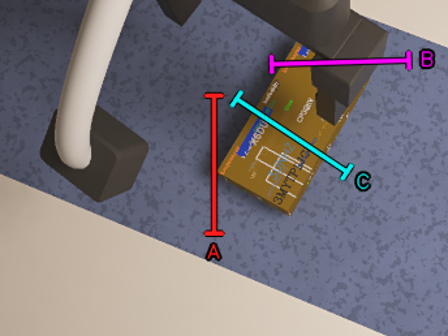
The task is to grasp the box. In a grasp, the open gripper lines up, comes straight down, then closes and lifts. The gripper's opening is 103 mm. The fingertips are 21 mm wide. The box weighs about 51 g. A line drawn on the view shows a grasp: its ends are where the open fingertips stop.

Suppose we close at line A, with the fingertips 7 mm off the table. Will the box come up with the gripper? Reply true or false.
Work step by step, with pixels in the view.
Open fingertips: (214, 95) and (214, 233)
Way in: clear.
The fingers overlap it by 23 mm from their tips.
They meet a corner or a slope.
That's too steep for friction to hold.
Answer: false
